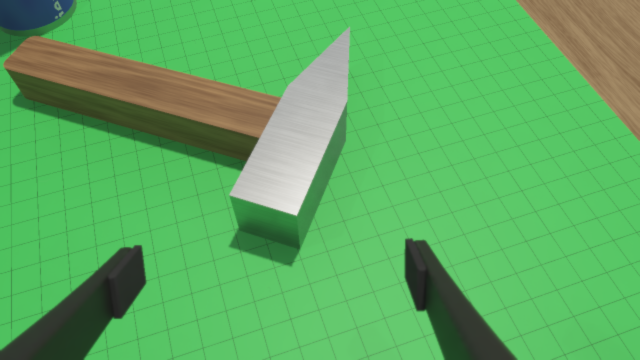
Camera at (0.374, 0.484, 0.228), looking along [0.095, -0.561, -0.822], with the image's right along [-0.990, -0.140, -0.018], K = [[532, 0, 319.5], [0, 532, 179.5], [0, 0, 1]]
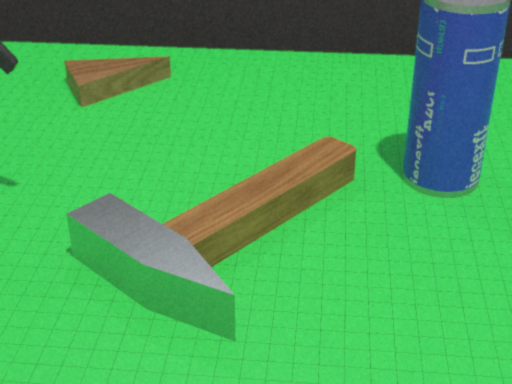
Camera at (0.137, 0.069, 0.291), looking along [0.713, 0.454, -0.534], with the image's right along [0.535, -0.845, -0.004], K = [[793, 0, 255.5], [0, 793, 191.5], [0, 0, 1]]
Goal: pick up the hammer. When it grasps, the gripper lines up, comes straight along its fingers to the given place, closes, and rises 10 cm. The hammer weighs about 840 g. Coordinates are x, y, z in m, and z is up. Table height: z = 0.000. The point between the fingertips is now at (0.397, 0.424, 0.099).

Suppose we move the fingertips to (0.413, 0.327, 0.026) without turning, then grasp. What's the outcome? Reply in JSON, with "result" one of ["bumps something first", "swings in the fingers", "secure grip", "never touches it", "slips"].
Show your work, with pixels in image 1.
Open fingertips: (221, 145) and (364, 141)
Their height above the table: 0.026 m
Way in: clear.
The fingers overlap it by 0.016 m from their tips.
Width at the pads: 0.040 m
Once gripped, the pads press on it about 25° from head-on.
Weight: about 840 g
Center of mass: (290, 139)
That's more twist than the pads can resist.
Answer: {"result": "swings in the fingers"}

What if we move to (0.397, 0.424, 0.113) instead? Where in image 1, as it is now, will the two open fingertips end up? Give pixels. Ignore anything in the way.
(128, 239) and (410, 231)

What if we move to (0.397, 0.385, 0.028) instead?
(224, 255) and (389, 251)

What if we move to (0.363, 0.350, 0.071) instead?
(315, 131) and (496, 126)

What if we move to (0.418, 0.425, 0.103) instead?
(62, 252) and (324, 246)

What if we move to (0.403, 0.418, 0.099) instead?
(129, 240) and (381, 233)

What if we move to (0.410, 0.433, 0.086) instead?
(101, 305) and (348, 299)

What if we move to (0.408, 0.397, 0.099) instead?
(138, 177) and (371, 171)
